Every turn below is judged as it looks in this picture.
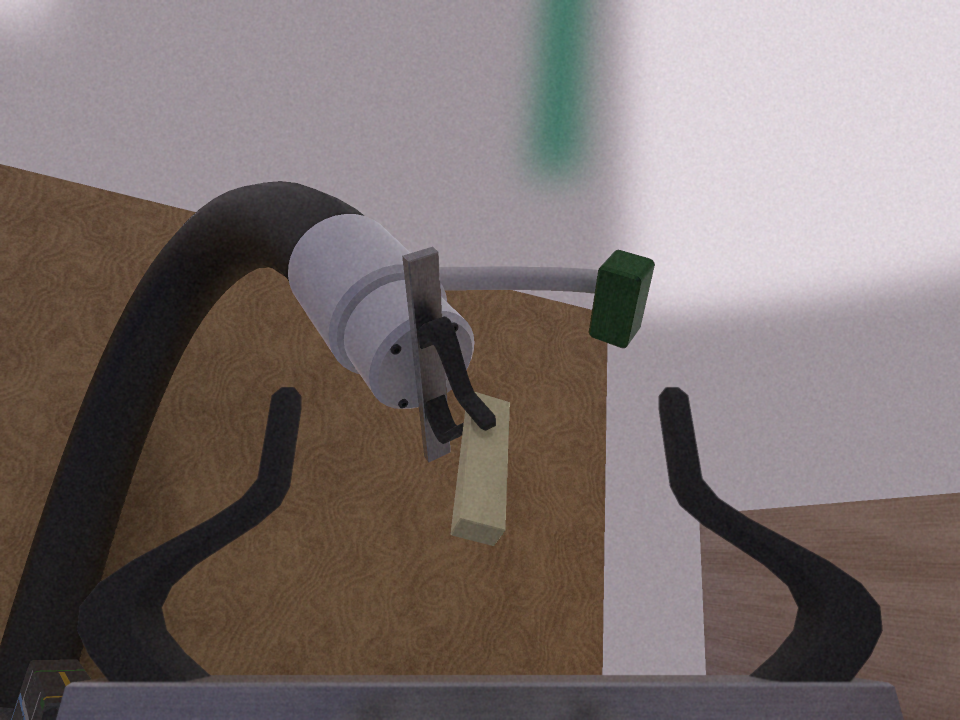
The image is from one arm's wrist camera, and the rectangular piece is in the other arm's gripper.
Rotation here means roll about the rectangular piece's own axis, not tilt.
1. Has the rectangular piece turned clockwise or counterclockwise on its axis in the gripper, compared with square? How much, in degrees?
20 degrees clockwise
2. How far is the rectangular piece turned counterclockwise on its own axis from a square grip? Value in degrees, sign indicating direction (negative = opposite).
-20
